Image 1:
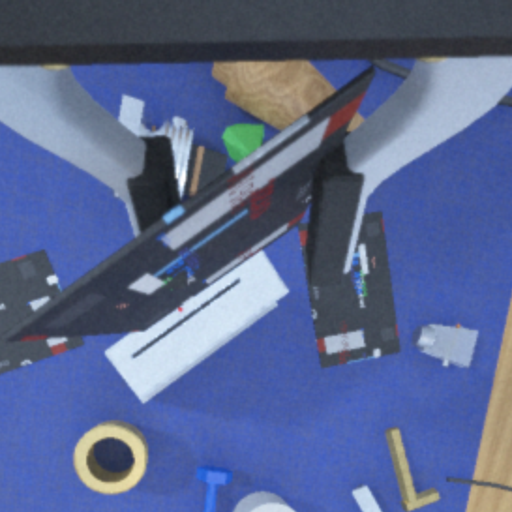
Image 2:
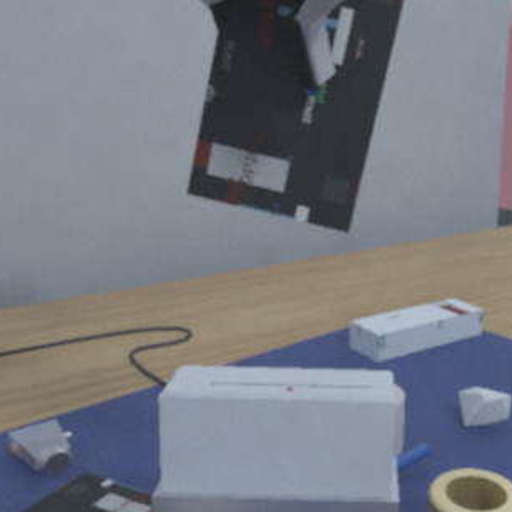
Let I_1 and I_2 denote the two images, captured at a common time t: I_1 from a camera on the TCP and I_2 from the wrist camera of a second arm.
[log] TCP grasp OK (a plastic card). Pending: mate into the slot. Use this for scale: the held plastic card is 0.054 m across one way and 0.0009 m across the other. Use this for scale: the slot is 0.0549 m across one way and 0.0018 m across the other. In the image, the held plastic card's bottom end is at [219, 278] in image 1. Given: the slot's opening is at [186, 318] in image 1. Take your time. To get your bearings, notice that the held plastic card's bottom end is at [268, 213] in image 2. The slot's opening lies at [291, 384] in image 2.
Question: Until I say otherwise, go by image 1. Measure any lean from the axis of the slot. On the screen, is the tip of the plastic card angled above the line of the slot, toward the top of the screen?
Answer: Yes
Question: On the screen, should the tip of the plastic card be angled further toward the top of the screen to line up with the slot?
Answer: No
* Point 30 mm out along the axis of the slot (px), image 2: [292, 299]
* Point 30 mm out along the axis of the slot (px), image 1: [191, 307]
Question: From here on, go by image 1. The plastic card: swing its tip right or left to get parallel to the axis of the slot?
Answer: Left
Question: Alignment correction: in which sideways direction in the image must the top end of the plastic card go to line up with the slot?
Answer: Right
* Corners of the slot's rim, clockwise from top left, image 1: [131, 355], [238, 278], [240, 282], [134, 358]
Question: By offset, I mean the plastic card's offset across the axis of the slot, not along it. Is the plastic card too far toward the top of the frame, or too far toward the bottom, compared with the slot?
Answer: Too far toward the top
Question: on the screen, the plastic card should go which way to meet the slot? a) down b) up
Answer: a
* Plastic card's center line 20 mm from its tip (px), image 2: [280, 153]
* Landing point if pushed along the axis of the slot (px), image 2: [267, 384]
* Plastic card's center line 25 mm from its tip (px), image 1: [213, 268]
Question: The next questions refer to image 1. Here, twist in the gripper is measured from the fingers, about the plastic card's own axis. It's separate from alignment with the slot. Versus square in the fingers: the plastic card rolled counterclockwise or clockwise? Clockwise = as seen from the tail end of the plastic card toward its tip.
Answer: Counterclockwise
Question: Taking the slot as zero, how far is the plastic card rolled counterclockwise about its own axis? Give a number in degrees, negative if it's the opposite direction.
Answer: -2
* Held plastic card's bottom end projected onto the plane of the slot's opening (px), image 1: [202, 306]
